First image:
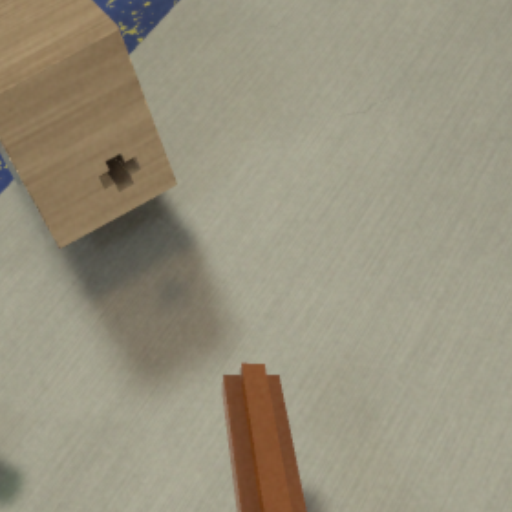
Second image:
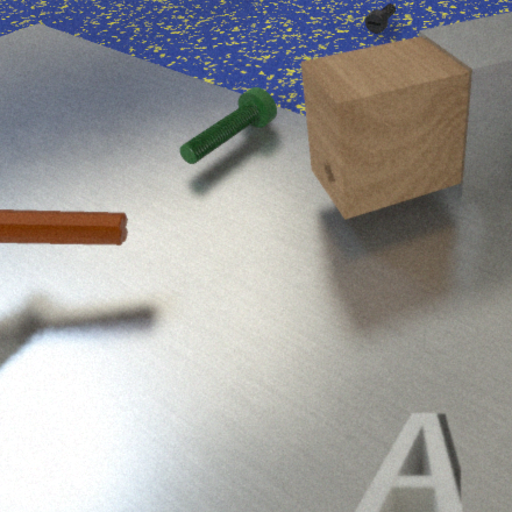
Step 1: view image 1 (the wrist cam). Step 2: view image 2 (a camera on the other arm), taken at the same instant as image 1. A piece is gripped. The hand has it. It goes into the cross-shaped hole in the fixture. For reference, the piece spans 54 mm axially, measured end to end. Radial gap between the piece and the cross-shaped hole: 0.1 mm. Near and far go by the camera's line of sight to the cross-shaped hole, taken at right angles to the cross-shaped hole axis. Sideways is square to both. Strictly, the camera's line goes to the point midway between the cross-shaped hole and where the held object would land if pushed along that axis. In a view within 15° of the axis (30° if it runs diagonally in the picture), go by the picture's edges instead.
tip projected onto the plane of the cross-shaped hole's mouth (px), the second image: [326, 172]
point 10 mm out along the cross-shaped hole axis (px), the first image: [138, 198]
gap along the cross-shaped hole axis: 59 mm
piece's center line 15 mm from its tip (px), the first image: [263, 461]
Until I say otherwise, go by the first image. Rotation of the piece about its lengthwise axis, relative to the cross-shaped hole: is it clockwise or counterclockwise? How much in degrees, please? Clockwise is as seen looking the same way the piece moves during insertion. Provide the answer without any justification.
20° clockwise
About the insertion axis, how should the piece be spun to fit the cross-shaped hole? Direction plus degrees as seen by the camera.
CCW 20°
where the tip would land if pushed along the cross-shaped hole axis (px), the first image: [110, 183]
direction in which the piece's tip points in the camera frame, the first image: [0.03, -0.62, 0.79]
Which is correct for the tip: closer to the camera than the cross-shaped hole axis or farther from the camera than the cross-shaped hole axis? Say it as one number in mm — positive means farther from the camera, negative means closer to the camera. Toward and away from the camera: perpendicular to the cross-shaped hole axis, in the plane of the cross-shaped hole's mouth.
+1
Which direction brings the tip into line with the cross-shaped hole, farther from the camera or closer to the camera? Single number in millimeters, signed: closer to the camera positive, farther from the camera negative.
+1
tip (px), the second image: [124, 228]
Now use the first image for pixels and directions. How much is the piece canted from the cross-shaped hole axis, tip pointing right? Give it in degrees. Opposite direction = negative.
+19
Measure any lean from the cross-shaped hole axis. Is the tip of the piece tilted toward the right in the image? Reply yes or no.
yes
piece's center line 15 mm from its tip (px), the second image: [65, 227]
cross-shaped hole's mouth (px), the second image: [329, 173]
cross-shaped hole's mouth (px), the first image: [120, 172]
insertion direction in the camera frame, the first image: [-0.34, -0.57, 0.75]
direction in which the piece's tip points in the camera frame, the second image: [0.99, 0.03, 0.13]
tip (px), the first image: [249, 381]
